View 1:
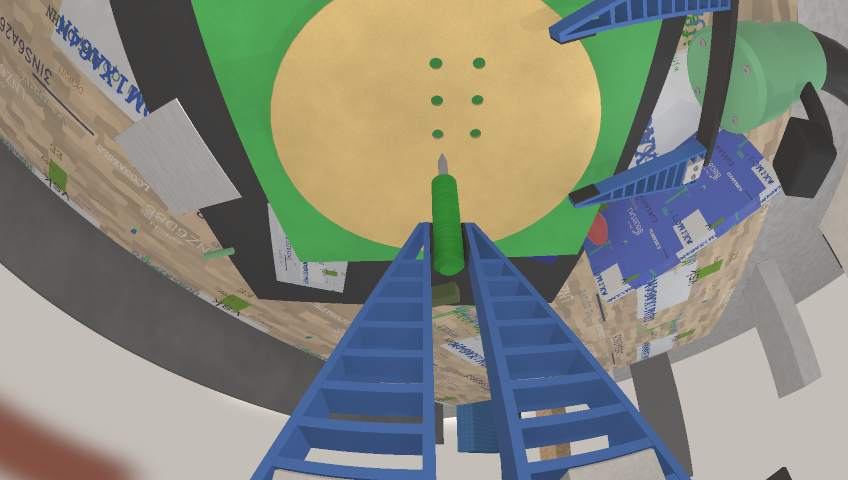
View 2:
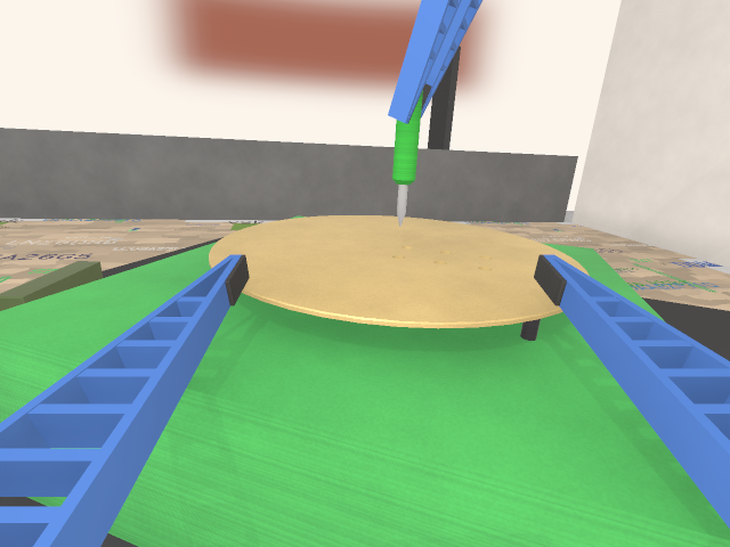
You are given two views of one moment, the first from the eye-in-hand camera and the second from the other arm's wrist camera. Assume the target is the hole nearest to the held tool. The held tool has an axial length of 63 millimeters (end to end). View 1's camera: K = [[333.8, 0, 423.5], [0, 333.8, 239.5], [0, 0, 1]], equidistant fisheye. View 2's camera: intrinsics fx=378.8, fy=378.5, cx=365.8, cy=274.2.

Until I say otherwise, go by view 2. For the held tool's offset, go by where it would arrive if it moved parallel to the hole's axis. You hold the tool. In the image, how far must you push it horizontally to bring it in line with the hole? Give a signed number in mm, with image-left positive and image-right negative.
-4.3 mm

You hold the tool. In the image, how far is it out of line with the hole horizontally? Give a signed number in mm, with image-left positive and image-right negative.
+4.3 mm

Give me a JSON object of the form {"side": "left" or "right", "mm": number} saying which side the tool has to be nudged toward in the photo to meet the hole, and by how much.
{"side": "right", "mm": 4.3}
